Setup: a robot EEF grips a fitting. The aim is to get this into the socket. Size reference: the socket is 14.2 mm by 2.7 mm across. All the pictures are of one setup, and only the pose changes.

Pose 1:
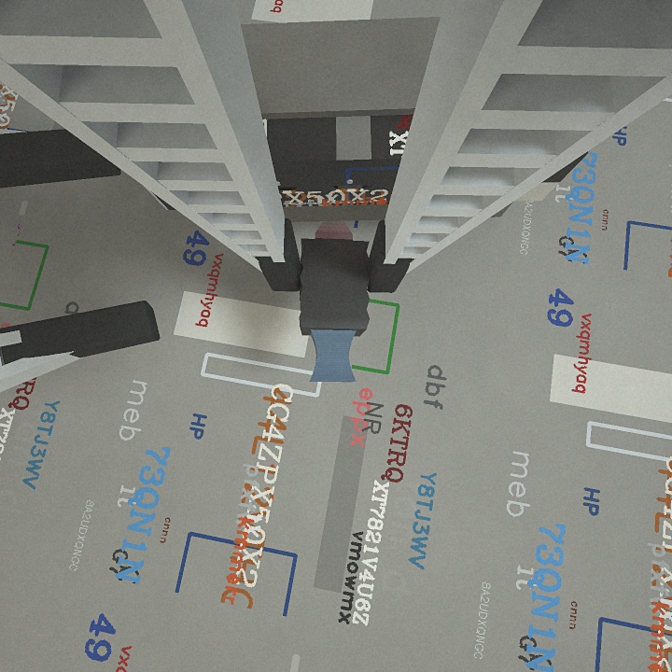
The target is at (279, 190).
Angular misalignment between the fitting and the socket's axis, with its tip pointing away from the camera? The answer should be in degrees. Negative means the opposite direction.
-0.3
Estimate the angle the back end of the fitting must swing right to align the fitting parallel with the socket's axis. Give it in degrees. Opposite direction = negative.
1.2
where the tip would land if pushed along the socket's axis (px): (333, 189)
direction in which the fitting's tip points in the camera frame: [0.01, -0.99, 0.15]
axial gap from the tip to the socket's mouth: 12.6 mm

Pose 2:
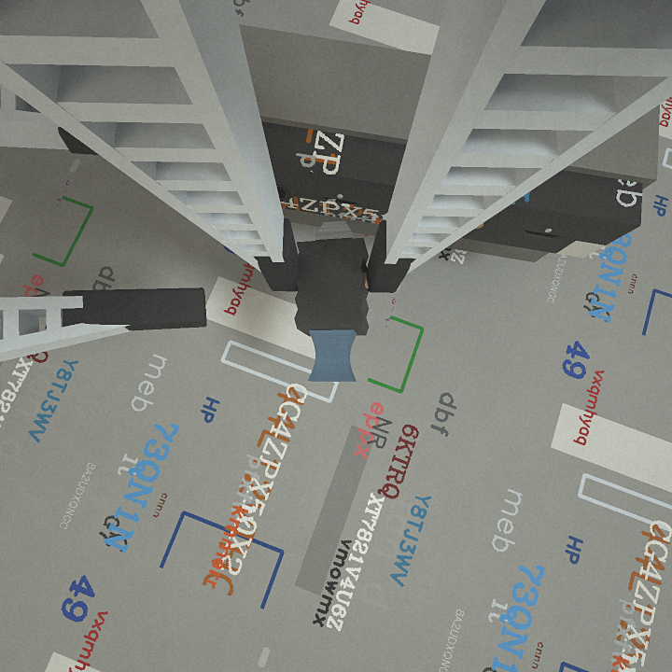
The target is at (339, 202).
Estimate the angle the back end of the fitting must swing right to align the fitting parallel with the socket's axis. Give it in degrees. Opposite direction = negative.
-9.0
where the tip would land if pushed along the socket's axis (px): (339, 195)
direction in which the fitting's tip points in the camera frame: [0.01, -0.99, 0.15]
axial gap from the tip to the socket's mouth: 10.6 mm

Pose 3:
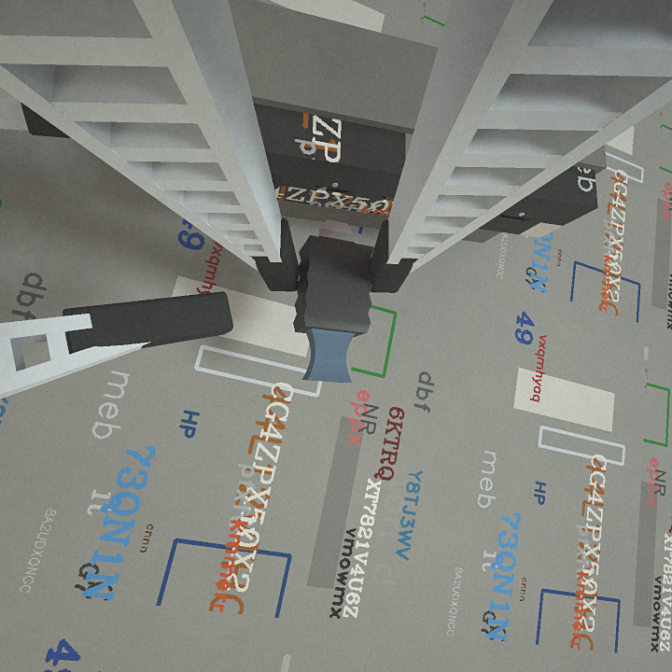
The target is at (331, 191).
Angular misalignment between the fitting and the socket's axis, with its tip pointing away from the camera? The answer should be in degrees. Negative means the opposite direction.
-0.6
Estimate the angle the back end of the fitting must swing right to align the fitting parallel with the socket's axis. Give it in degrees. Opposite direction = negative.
2.1
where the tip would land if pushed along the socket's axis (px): (338, 190)
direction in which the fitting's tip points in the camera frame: [0.06, -0.99, 0.14]
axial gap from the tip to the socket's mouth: 11.9 mm

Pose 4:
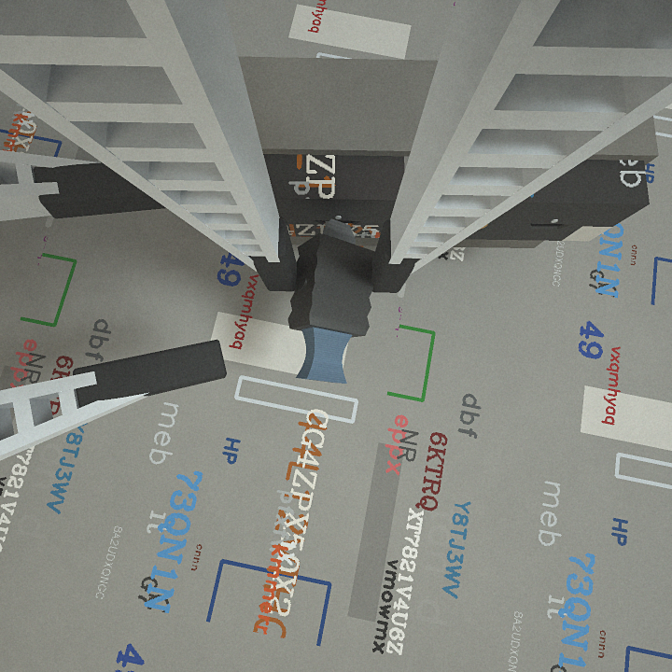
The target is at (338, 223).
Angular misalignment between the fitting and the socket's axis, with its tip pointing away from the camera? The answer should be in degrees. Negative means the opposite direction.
-1.0
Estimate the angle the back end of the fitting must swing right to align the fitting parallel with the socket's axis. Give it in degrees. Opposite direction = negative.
5.8
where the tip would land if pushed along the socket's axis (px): (339, 220)
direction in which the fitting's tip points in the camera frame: [0.11, -0.98, 0.14]
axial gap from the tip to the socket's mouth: 0.6 mm

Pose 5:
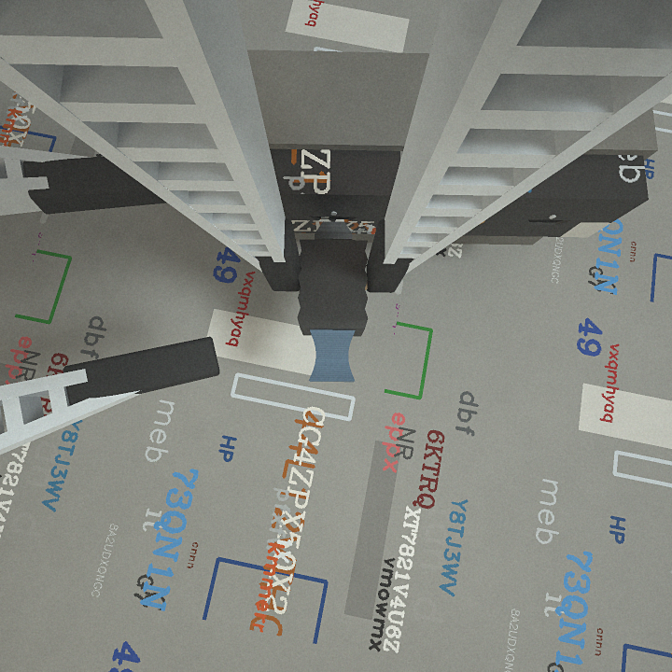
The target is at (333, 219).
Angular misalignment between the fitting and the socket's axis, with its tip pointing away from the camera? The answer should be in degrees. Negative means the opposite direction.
0.0
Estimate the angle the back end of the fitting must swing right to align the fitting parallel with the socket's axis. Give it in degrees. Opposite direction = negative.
0.0
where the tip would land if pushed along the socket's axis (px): (333, 219)
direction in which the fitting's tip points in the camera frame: [0.01, -0.99, 0.15]
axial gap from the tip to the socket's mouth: 1.2 mm

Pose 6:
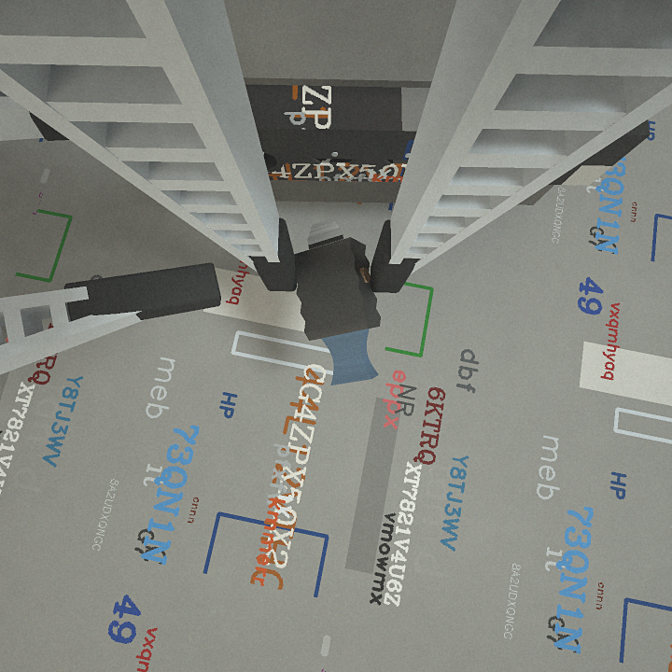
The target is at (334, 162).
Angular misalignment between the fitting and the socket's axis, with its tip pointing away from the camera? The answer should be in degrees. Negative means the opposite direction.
-8.2
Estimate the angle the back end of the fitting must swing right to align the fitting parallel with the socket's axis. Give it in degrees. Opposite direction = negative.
-12.4
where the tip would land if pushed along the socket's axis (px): (323, 162)
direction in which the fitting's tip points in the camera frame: [-0.20, -0.98, 0.01]
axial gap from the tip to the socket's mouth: 22.4 mm

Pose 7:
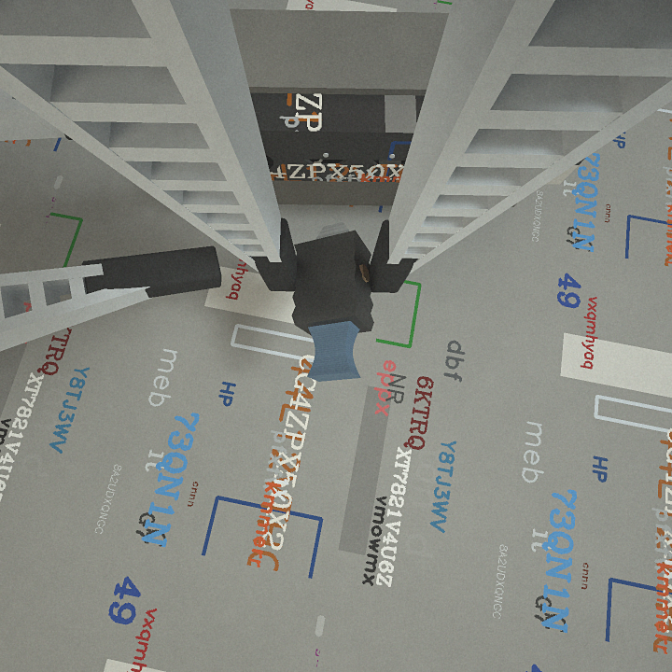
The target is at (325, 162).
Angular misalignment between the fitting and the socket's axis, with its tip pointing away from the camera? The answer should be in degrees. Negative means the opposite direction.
6.5
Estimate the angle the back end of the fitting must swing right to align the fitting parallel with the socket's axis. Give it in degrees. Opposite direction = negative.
-0.5
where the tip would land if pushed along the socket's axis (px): (334, 154)
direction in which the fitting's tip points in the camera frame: [0.00, -0.95, 0.31]
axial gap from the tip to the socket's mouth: 29.1 mm

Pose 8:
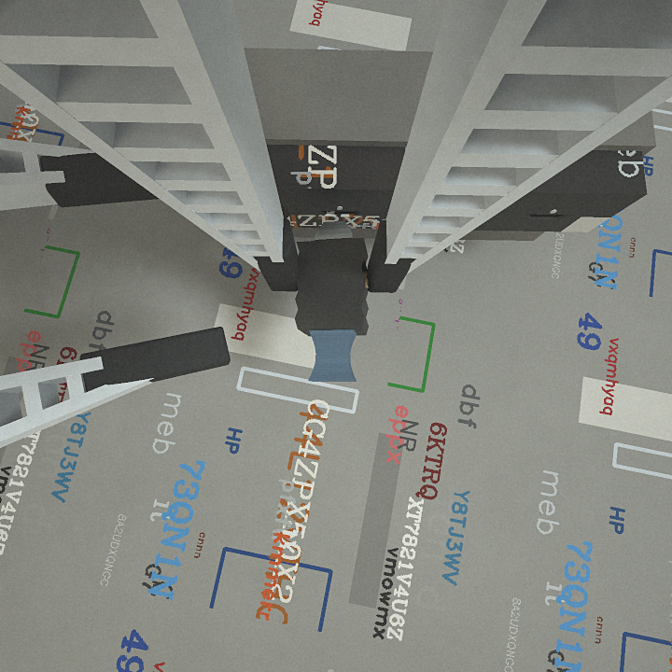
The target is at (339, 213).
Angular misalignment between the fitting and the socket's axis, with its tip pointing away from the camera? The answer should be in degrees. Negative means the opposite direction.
0.0
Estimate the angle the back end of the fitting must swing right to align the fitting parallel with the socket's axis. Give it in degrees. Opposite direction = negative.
-0.2
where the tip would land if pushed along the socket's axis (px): (334, 210)
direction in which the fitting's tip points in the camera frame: [0.01, -0.99, 0.15]
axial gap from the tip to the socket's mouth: 4.5 mm
